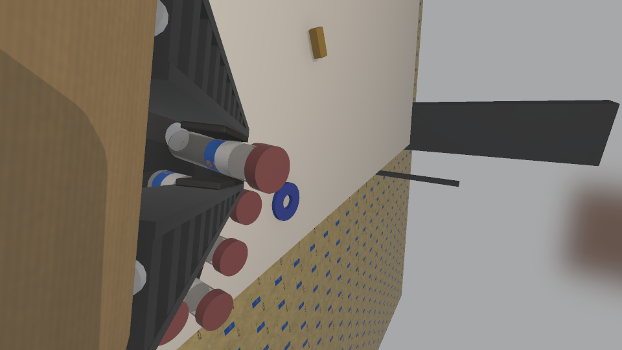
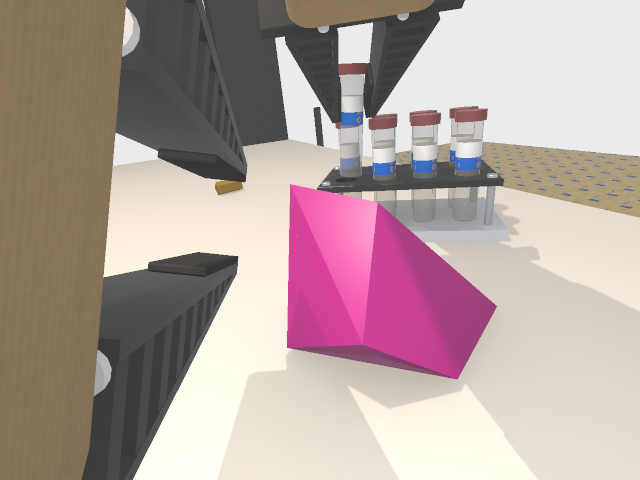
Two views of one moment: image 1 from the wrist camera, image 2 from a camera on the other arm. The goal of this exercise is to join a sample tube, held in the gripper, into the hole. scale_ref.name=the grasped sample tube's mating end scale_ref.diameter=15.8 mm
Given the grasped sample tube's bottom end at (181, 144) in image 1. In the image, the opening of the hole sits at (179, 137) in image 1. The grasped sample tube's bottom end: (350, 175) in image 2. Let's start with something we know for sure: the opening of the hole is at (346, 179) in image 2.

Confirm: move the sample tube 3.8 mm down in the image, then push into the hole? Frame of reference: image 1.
No. That move goes the wrong way. Tilt the sample tube's back end 4 degrees up in the image and 3 degrees away from the camera, pivoting on its tip. Shift the sample tube 3.8 mm up in the image. Then guide it straight in.

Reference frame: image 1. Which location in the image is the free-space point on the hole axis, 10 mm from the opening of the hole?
(190, 138)

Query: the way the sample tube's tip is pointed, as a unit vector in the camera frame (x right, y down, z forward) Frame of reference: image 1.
[-0.78, -0.21, 0.59]

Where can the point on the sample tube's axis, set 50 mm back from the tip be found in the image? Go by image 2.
(351, 102)

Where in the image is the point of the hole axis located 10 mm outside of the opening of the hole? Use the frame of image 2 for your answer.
(345, 166)

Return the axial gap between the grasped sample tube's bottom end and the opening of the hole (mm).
2.8 mm

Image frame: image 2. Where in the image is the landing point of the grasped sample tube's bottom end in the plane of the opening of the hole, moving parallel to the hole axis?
(351, 179)

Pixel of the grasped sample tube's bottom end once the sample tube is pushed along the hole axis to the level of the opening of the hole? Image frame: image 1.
(179, 143)
